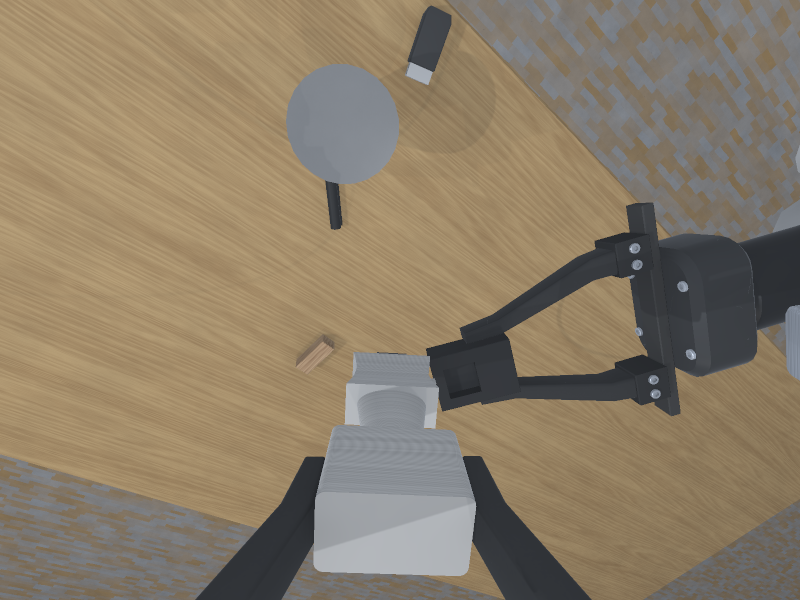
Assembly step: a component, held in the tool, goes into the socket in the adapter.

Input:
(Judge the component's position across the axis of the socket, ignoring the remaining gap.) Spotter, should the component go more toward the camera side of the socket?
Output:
No

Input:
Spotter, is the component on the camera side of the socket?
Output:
Yes

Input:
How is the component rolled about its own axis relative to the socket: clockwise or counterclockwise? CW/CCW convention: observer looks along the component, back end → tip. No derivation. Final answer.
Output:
Clockwise

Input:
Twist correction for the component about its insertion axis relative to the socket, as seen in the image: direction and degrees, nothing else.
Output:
counterclockwise 19°

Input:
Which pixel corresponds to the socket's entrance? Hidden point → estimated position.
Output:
(462, 380)

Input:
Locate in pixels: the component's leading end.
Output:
(390, 366)

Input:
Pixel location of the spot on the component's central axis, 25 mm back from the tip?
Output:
(391, 389)

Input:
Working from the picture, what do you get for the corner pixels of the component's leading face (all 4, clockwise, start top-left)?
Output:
(377, 352), (405, 353), (403, 379), (376, 378)

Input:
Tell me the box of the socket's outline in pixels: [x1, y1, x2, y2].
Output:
[442, 362, 481, 399]

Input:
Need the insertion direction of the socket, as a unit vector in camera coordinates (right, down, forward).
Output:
[-0.01, -0.23, 0.97]

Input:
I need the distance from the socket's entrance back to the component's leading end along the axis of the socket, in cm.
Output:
0.27

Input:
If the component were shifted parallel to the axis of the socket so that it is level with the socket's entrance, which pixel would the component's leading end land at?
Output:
(390, 364)

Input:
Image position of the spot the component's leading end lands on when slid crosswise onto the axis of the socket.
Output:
(463, 383)
